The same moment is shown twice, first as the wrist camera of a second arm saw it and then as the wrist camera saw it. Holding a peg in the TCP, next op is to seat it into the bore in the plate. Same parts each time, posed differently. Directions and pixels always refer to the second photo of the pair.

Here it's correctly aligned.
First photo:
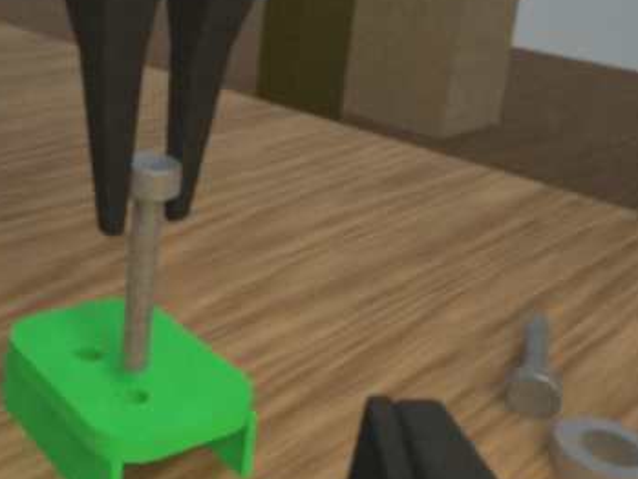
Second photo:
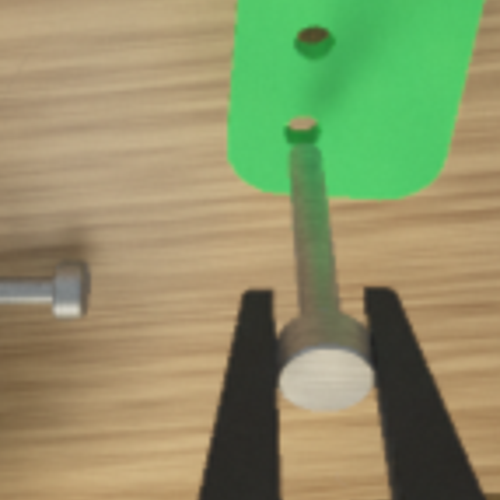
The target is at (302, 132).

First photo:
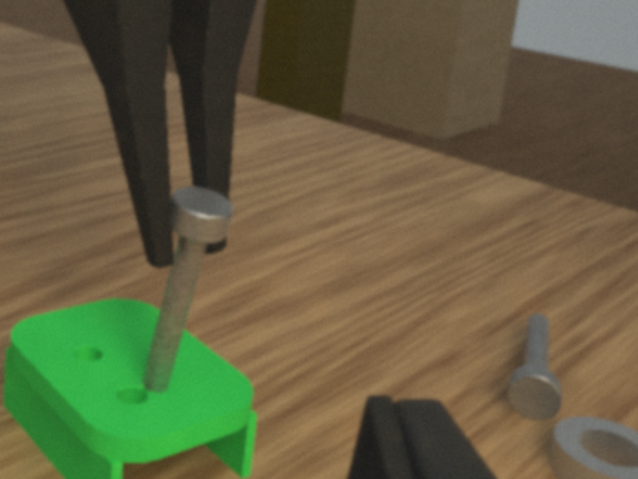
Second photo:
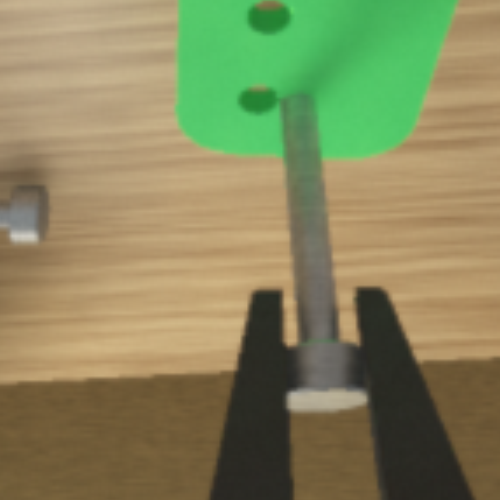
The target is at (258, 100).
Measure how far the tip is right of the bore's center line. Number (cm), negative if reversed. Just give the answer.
0.79

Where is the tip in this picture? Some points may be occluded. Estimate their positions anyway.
(297, 102)

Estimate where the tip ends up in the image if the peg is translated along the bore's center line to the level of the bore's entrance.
(297, 99)

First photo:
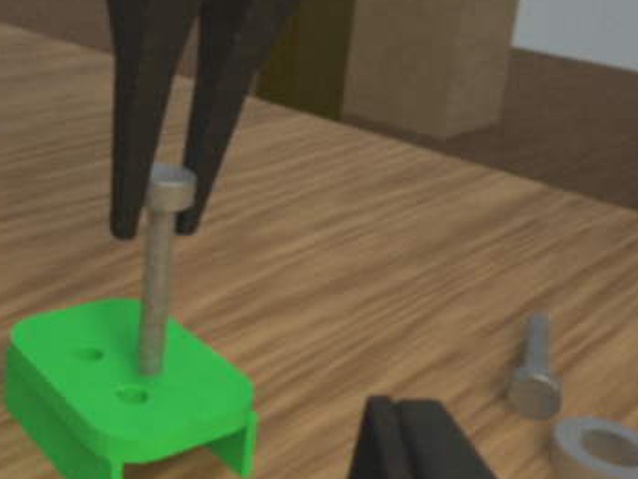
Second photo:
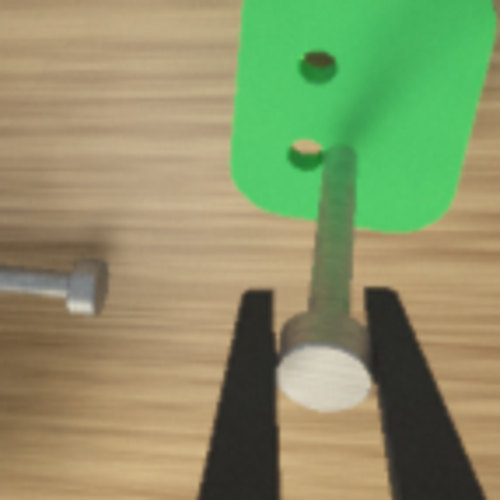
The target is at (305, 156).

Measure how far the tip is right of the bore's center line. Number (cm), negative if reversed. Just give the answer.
0.77

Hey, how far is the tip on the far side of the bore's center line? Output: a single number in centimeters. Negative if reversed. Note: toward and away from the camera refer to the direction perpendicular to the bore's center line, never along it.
-0.34

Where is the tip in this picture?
(341, 158)

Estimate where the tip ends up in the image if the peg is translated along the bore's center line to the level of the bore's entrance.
(342, 148)

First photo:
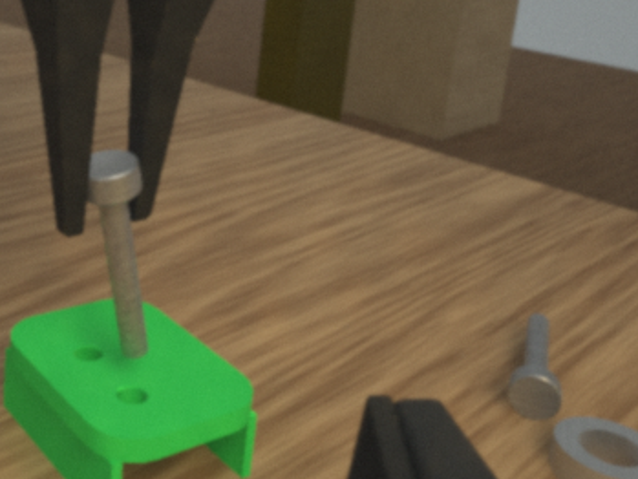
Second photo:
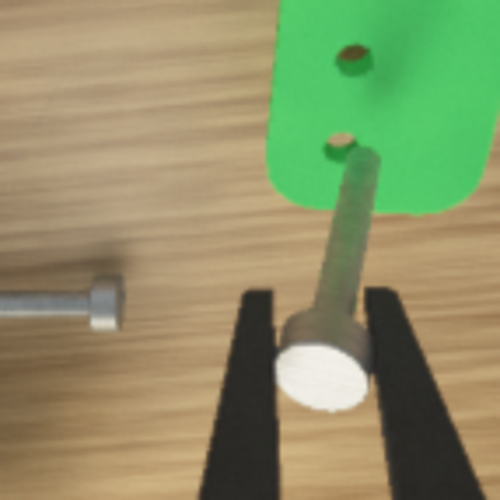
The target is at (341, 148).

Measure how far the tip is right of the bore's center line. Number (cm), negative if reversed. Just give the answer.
0.44

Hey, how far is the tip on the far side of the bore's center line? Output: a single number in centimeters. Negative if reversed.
-0.39

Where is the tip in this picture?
(363, 159)

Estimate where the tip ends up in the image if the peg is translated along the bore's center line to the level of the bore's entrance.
(358, 132)
